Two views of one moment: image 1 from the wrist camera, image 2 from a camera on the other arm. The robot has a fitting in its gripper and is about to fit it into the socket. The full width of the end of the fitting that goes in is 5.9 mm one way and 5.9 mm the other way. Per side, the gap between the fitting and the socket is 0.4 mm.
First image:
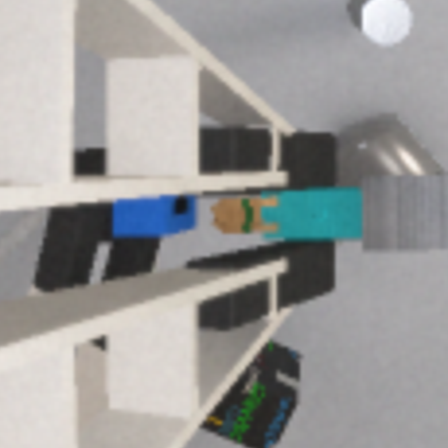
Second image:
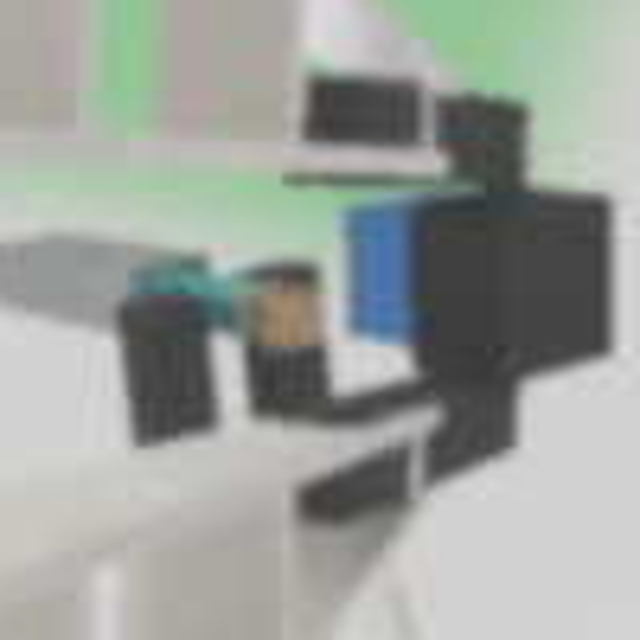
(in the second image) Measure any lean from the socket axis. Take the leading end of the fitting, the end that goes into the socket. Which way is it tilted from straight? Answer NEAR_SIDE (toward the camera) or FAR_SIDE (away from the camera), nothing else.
NEAR_SIDE
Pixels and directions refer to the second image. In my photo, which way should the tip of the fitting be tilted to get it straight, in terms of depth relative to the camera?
Away from the camera
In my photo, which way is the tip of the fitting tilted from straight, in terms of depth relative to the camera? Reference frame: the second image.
Toward the camera
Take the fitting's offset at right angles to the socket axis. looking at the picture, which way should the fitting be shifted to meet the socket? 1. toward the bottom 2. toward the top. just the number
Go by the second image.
2
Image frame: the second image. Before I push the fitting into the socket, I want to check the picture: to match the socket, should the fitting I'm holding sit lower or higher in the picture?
higher
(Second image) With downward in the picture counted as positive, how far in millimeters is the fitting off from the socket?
+8.1 mm
